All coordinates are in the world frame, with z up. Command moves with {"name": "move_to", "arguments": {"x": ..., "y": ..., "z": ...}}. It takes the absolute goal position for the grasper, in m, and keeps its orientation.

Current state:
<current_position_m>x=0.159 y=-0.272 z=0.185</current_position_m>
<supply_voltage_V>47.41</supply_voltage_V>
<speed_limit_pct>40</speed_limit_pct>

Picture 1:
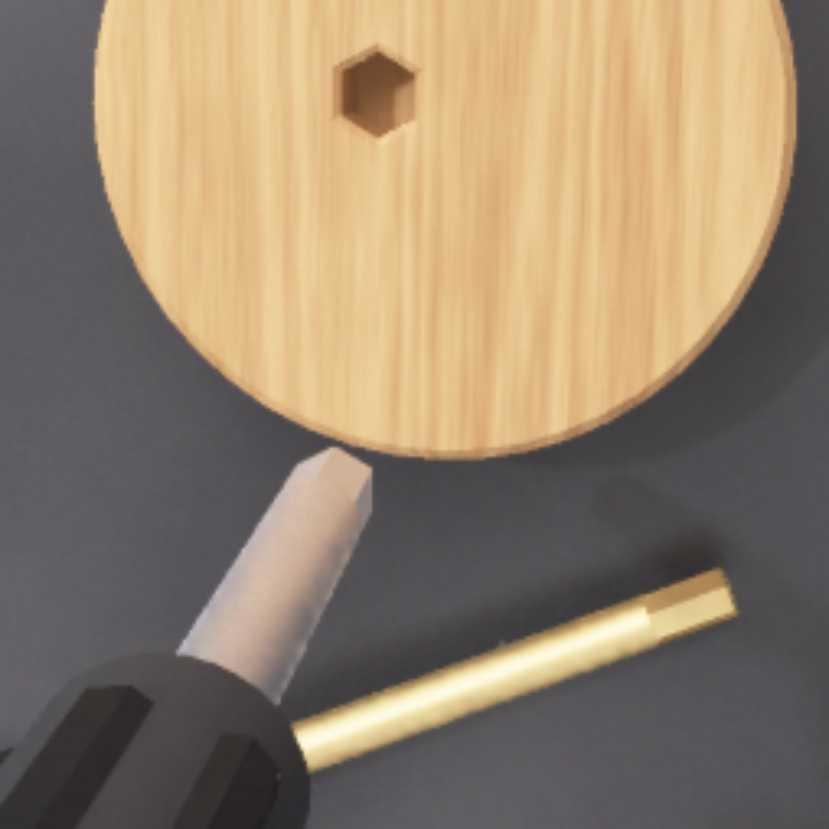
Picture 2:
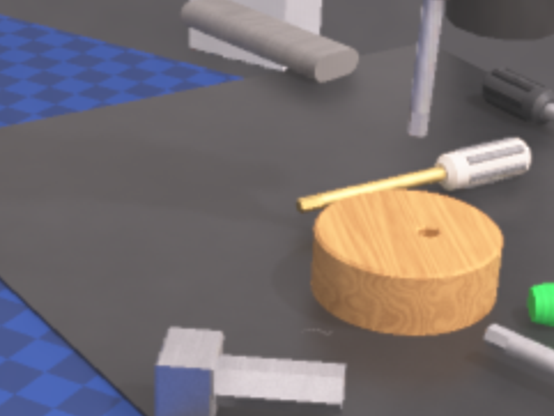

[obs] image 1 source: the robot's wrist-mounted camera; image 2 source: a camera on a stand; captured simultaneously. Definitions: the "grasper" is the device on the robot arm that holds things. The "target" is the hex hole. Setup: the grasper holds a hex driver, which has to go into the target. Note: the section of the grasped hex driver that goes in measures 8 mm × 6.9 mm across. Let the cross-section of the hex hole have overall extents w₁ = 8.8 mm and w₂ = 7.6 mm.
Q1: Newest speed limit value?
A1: 40%

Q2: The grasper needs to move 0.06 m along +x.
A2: {"name": "move_to", "arguments": {"x": 0.219, "y": -0.272, "z": 0.185}}
